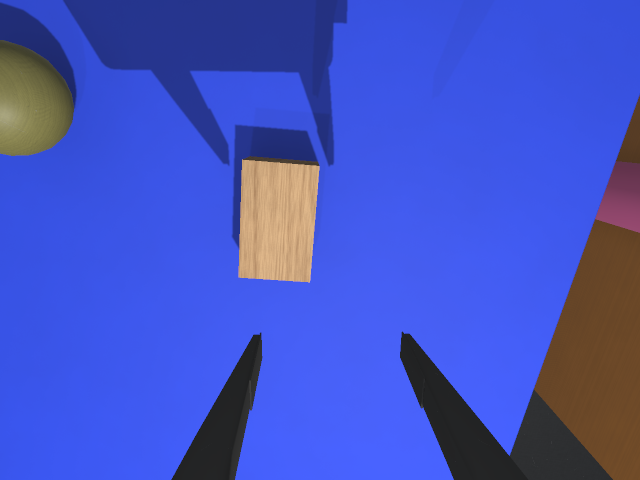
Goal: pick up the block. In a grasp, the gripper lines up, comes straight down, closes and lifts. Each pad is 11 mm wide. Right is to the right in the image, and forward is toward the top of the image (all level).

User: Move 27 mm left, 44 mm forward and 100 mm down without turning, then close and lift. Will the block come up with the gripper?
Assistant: Yes

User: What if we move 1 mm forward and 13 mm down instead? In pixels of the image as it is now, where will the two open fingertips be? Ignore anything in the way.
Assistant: (265, 326) and (393, 326)

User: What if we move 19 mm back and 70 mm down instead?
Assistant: (276, 311) and (372, 311)

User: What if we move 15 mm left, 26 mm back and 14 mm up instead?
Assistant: (220, 424) and (365, 422)

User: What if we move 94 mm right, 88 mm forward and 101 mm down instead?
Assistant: (433, 121) and (526, 122)

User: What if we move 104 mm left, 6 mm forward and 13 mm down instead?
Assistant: (16, 321) and (151, 320)

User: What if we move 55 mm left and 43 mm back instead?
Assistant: (136, 437) and (269, 436)

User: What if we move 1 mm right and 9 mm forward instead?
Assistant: (263, 324) and (404, 323)
